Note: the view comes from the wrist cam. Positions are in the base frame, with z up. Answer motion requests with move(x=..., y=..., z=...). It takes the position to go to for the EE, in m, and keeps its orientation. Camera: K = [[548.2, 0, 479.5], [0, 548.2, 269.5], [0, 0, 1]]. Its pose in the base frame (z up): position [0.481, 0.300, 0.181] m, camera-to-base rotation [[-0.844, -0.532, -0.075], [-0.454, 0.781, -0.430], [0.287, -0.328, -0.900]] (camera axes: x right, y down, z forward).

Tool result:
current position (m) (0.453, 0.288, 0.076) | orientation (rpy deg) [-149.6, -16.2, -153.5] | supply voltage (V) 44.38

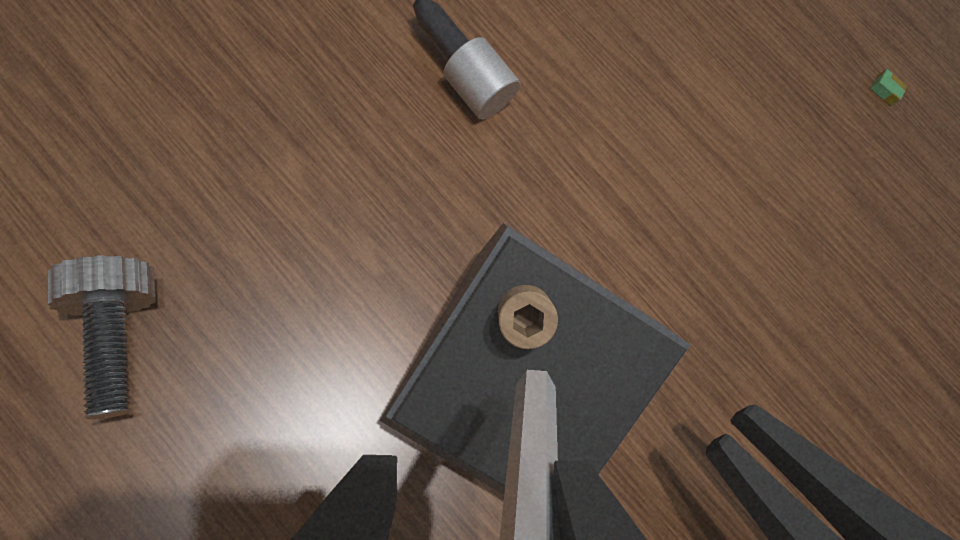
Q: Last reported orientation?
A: [-149.6, -16.2, -153.5]
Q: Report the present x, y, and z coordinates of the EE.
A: (0.453, 0.288, 0.076)
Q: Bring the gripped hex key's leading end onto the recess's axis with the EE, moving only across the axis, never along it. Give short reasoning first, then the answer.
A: Now at (0.453, 0.288, 0.076)
Move by (0.004, -0.007, 0.004)
x: 0.453 + 0.004 = 0.457
y: 0.288 - 0.007 = 0.281
z: 0.076 + 0.004 = 0.080
Answer: move(x=0.457, y=0.281, z=0.080)
